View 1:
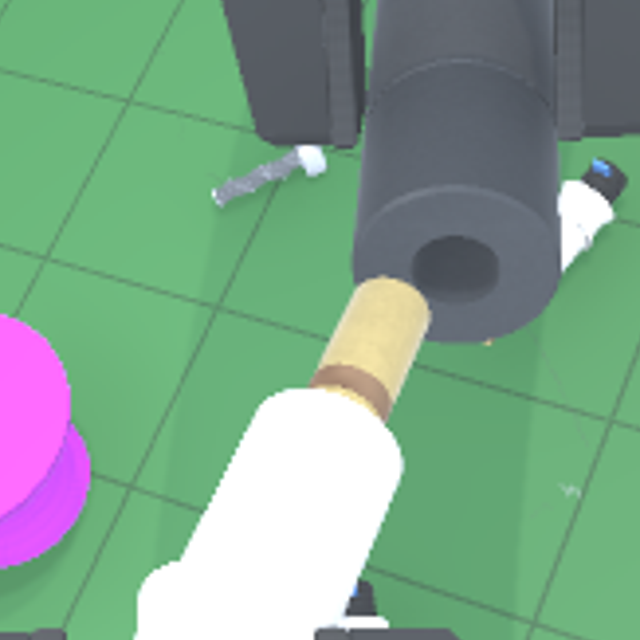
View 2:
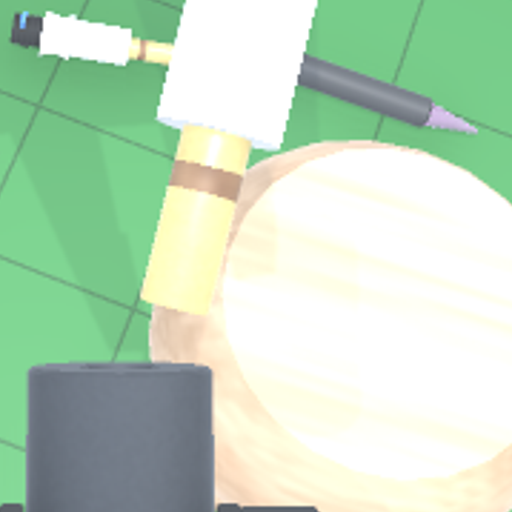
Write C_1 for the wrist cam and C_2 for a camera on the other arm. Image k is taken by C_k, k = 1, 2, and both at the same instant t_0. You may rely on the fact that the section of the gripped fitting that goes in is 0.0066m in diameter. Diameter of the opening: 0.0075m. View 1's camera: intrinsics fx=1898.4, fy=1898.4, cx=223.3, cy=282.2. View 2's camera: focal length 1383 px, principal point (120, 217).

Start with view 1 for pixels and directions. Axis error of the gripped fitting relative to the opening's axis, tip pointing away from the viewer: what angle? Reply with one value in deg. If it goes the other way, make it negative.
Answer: 0
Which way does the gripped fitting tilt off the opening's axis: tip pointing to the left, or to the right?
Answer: right
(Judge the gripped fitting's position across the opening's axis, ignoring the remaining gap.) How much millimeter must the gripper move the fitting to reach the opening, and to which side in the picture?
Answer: 5.0 mm to the right
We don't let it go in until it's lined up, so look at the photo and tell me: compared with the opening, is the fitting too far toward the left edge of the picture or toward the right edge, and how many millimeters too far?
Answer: Toward the left edge, 5.0 mm
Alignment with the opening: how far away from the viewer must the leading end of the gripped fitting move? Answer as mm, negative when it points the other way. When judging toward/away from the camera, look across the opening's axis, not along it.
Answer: 0.4
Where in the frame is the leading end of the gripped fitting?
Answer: (391, 307)
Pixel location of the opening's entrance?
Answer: (455, 270)
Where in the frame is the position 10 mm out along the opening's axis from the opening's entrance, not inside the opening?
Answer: (452, 352)
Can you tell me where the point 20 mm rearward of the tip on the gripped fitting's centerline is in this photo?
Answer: (312, 479)
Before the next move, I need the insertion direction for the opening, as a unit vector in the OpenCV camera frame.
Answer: [0.11, -0.65, 0.75]
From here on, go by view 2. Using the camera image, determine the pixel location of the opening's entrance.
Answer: (120, 366)
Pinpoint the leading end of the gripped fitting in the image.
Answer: (173, 307)
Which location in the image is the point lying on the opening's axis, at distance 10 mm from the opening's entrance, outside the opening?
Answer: (120, 259)
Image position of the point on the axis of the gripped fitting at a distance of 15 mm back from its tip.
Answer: (213, 151)
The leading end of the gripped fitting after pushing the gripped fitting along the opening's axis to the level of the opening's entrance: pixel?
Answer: (173, 367)
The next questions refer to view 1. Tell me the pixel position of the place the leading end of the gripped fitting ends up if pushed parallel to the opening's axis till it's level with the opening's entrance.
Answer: (395, 263)
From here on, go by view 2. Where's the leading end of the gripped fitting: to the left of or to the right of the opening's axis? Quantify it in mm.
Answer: right, 5.0 mm
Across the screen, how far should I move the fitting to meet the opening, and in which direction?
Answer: 5.0 mm to the left
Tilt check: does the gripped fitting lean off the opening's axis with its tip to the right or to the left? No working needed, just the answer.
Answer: left
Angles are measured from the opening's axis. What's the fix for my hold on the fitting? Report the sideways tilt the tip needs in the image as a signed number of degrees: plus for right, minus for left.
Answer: 14°
